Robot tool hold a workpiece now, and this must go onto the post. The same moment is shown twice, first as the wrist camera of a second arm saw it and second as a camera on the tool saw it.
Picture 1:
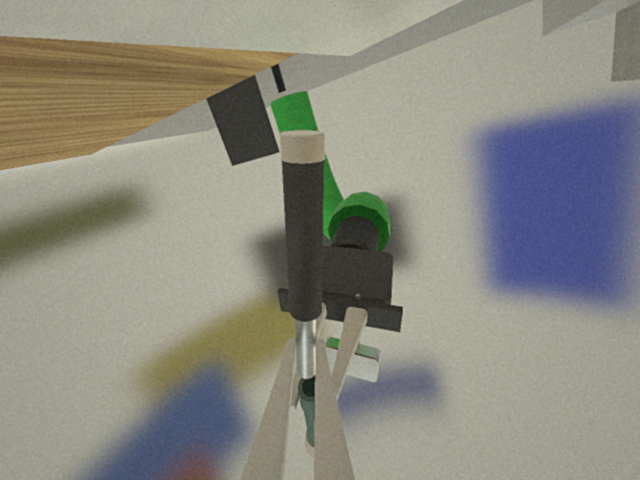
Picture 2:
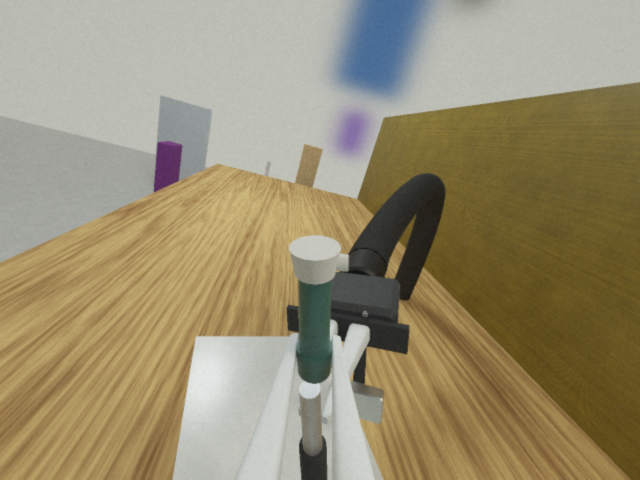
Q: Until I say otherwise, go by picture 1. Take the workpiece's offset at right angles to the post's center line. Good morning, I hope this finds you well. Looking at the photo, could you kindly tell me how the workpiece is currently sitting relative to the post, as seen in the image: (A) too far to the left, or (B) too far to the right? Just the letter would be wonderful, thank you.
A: B

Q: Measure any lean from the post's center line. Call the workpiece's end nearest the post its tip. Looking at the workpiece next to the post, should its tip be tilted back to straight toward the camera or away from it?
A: Its tip should be tilted back away from the camera.

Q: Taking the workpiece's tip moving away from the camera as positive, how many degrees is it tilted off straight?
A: -4°

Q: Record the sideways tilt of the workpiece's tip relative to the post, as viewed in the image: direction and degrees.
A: Left, 4°

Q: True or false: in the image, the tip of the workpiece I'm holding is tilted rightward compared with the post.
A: False

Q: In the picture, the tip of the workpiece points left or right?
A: left
